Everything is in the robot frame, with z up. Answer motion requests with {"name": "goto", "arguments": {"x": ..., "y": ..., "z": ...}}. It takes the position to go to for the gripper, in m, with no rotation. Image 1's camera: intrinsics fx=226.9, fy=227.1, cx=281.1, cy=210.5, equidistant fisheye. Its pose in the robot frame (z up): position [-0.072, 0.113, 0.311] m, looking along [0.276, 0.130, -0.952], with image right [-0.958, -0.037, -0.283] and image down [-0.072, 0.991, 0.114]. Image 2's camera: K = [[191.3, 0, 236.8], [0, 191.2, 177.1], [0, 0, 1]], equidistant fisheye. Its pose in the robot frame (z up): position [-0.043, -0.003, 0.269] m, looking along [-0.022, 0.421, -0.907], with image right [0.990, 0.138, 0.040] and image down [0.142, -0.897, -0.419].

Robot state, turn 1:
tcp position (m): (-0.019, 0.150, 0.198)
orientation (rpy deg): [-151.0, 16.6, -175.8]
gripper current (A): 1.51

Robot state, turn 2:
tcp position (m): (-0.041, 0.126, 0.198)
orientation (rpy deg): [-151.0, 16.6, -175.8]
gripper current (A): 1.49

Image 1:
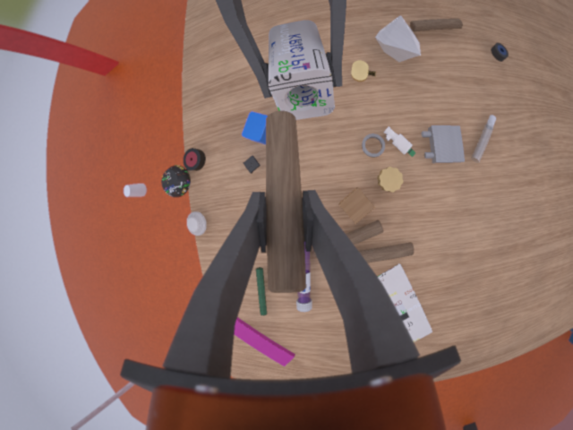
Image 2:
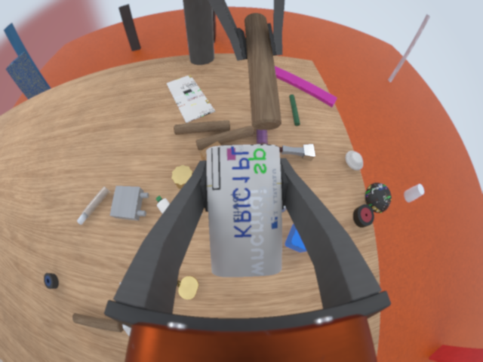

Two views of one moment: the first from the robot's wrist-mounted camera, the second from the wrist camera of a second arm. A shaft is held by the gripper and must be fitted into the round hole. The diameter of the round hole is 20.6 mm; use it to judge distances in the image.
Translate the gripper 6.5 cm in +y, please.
{"name": "goto", "arguments": {"x": -0.041, "y": 0.191, "z": 0.198}}

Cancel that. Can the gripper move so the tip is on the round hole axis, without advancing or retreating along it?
{"name": "goto", "arguments": {"x": -0.056, "y": 0.124, "z": 0.195}}

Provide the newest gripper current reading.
1.49 A

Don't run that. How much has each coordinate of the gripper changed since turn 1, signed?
(-0.022, -0.024, 0.000)
